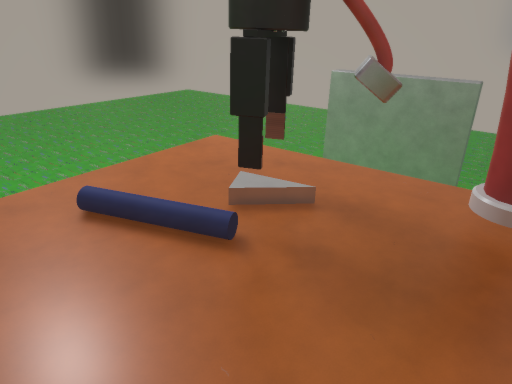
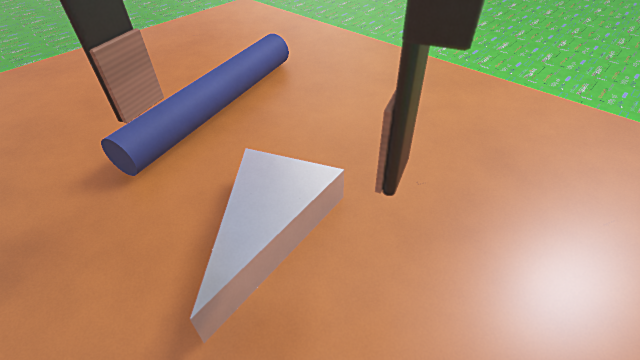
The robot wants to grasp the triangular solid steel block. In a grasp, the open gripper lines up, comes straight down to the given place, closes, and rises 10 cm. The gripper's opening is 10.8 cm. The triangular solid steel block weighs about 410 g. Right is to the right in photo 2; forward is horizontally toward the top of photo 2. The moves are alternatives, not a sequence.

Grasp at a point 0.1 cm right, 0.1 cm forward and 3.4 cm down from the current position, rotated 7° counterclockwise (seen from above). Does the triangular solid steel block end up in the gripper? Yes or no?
No

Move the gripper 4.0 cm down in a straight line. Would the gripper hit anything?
No

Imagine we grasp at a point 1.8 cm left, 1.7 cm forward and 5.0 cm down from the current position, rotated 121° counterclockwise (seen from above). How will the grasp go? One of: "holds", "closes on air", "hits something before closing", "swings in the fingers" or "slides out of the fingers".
hits something before closing

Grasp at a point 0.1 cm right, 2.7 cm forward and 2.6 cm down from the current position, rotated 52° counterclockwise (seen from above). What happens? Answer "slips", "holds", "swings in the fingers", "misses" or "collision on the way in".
misses

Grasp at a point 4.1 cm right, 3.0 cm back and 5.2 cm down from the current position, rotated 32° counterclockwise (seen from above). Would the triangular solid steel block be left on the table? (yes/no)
yes

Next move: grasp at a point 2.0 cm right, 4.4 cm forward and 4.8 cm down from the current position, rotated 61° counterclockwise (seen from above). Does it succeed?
No.
